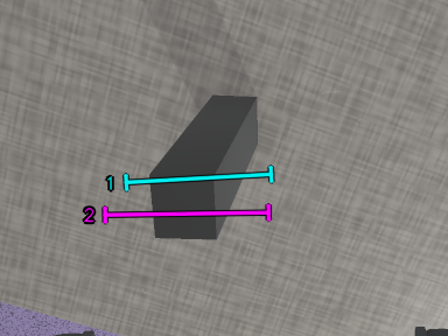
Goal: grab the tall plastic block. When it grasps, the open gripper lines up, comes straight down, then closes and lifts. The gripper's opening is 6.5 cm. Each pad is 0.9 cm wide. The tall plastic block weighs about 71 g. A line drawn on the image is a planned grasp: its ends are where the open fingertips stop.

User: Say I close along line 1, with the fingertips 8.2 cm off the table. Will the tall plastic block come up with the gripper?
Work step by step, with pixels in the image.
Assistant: Open fingertips: (126, 182) and (271, 174)
Way in: clear.
The fingers overlap it by 2.8 cm from their tips.
Width at the pads: 2.5 cm
Once gripped, the pads press on it head-on.
Weight: about 71 g
Center of mass: (214, 155), 0.1 cm horizontally from the middle of where it's gripped
The pads can hold that.
Answer: Yes
